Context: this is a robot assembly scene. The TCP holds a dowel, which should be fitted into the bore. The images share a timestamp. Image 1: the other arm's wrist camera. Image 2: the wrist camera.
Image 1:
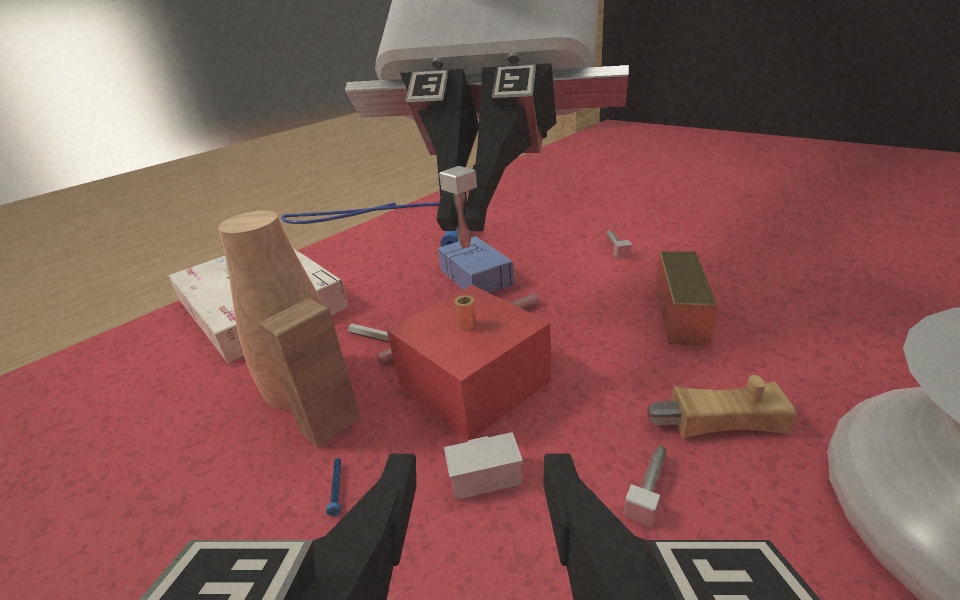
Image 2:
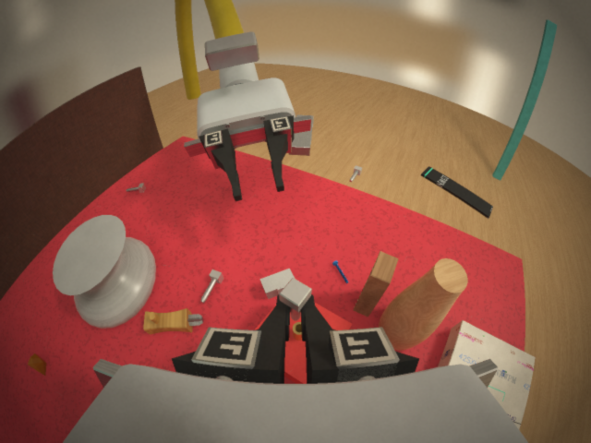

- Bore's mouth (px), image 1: [464, 300]
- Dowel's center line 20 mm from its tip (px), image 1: [460, 202]
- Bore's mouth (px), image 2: [299, 328]
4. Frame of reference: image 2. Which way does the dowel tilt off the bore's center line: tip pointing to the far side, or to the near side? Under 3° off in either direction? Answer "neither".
neither
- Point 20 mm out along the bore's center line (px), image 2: [300, 317]
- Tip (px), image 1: [465, 246]
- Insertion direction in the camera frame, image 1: [0.08, 0.85, 0.52]
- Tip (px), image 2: [295, 317]
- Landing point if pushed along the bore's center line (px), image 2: [295, 331]
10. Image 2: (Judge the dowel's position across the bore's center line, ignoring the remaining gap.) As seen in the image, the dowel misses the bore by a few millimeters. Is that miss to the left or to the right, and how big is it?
To the left, 2.6 mm
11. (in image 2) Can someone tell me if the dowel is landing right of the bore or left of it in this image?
It's landing left of it.
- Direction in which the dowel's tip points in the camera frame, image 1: [0.08, 0.85, 0.52]
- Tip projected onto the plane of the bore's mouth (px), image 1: [471, 297]
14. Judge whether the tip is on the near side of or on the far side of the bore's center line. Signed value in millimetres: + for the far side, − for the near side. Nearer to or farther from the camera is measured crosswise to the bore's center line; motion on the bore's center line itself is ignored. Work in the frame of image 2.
-2.6
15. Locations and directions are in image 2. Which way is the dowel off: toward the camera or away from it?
Toward the camera, 2.6 mm.
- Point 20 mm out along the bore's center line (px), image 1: [459, 261]
